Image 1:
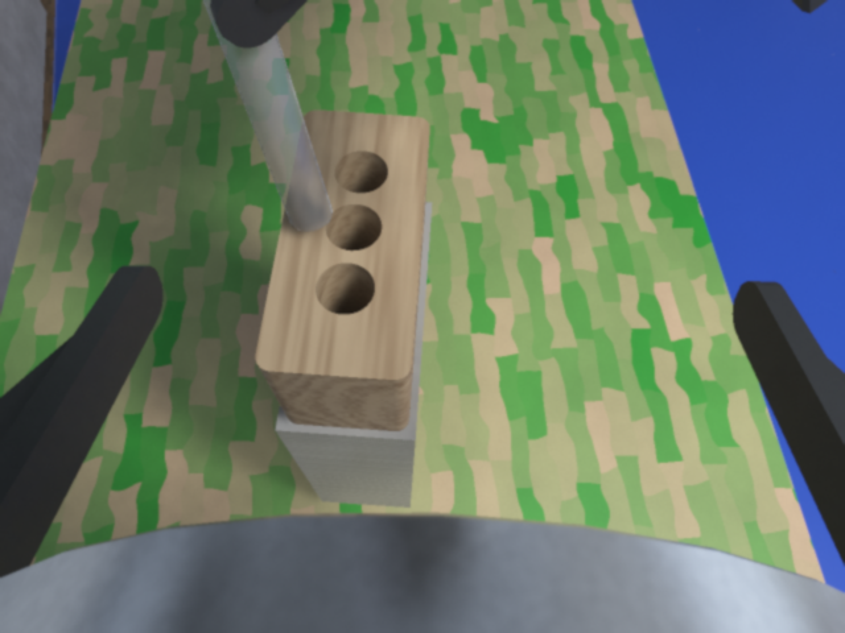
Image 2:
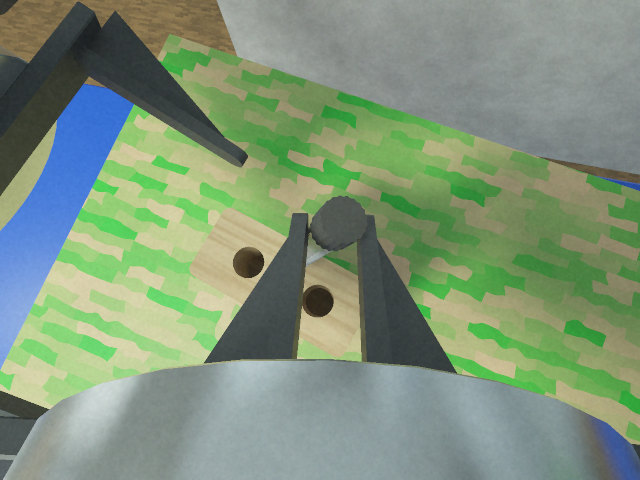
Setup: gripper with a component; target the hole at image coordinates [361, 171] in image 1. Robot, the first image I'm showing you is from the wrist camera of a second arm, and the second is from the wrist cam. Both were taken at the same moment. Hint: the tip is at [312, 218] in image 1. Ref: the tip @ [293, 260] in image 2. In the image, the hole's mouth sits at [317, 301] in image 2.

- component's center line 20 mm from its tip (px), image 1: [286, 145]
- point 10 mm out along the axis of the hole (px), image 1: [358, 143]
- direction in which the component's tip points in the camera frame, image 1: [0.14, 0.65, 0.75]
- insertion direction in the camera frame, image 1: [-0.03, 0.44, 0.90]
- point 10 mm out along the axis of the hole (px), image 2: [316, 300]
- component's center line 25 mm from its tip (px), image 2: [307, 249]
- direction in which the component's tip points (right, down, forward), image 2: [-0.27, 0.21, 0.94]
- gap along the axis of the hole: 2.4 mm
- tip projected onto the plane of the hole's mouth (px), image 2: [293, 261]
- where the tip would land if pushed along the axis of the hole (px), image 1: [313, 224]
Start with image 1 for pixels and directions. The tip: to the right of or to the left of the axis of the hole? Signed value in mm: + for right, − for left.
-13.3
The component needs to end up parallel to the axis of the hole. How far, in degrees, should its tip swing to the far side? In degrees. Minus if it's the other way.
16.0
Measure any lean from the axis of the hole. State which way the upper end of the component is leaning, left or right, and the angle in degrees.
Left, 6.9 degrees
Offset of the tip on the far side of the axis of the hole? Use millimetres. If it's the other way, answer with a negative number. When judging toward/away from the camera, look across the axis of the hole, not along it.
-14.1
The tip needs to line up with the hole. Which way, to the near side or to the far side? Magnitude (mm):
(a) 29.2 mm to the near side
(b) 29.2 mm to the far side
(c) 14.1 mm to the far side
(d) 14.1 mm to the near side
c
